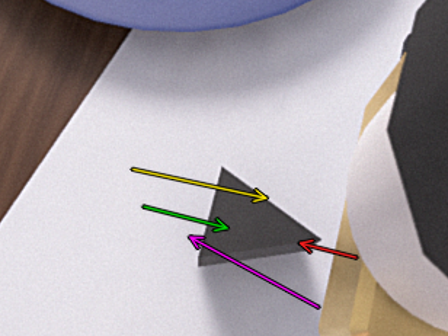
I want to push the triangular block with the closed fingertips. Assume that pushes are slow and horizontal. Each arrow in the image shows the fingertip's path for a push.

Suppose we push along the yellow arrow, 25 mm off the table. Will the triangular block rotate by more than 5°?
Yes.
